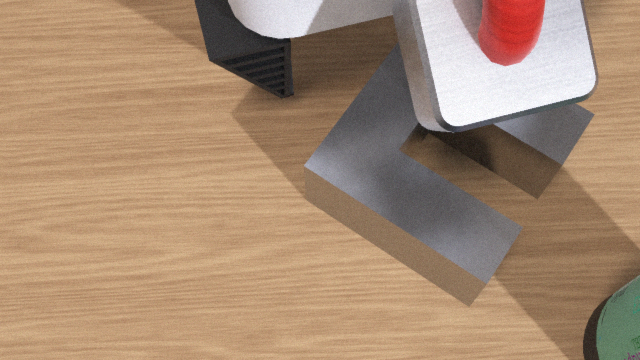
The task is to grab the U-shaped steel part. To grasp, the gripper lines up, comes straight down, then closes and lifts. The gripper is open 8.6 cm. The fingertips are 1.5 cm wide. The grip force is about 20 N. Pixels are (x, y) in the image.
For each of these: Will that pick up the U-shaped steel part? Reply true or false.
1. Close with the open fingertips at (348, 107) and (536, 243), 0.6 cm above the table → true
